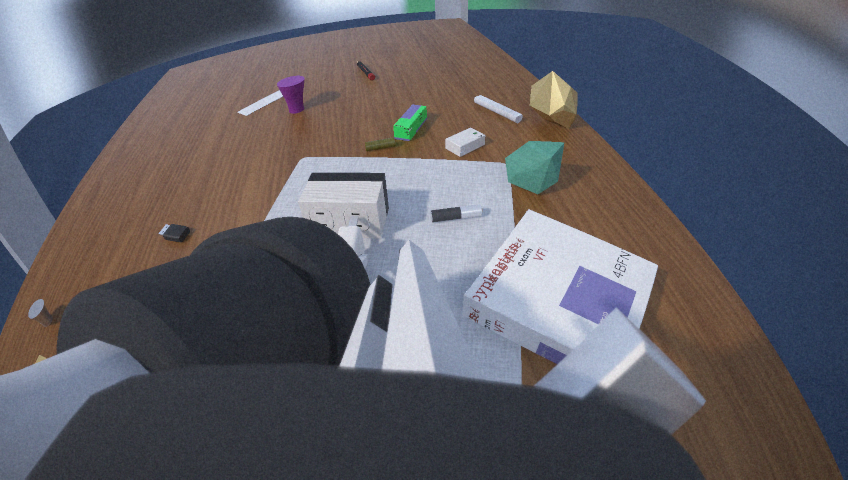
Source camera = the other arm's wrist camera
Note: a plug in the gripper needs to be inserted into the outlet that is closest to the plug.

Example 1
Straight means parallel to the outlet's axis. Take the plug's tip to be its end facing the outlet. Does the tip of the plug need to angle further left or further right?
Further right
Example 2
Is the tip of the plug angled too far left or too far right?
Too far left
